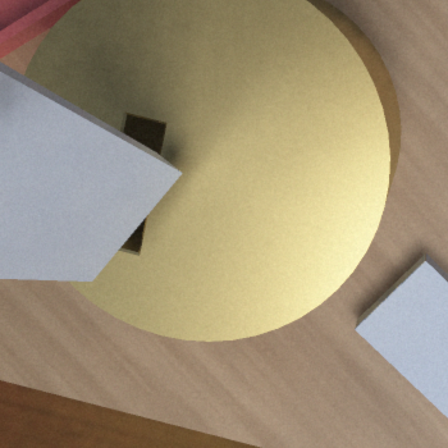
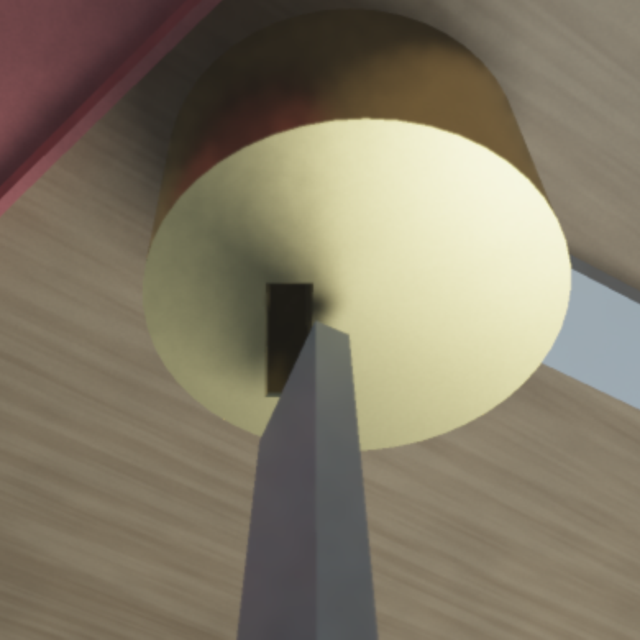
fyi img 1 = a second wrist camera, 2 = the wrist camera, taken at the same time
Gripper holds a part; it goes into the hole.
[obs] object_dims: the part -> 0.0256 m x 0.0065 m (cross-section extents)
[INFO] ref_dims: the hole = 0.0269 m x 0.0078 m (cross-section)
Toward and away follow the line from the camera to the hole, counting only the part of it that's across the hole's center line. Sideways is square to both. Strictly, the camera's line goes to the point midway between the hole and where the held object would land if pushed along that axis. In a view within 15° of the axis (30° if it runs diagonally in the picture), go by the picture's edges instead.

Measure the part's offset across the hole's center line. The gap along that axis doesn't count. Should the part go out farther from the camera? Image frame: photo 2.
No
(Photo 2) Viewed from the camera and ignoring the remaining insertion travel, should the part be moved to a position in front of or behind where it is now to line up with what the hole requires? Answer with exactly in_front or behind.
in_front
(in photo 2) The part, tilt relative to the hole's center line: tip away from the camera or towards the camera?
away
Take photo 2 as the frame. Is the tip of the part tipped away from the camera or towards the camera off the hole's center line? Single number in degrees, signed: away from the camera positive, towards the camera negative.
19.6
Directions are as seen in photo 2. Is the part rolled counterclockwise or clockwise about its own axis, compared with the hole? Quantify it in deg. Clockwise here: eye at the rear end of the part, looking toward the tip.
clockwise, 22.7°
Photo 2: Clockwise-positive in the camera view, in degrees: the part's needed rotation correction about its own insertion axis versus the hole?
-22.7°
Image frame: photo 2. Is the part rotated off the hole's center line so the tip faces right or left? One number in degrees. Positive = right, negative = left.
1.4
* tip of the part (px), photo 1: [125, 216]
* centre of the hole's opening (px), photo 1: [132, 184]
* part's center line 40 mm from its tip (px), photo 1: [22, 187]
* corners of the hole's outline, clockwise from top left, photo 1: [126, 114], [164, 124], [137, 253], [100, 243]
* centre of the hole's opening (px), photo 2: [288, 342]
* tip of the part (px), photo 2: [303, 388]
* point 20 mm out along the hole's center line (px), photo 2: [288, 423]
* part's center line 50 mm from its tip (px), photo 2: [299, 556]
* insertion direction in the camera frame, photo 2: [0.00, -0.59, 0.81]
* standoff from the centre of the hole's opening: 7.8 mm
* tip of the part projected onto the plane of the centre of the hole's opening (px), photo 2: [302, 358]
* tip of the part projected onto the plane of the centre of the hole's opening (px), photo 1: [141, 206]
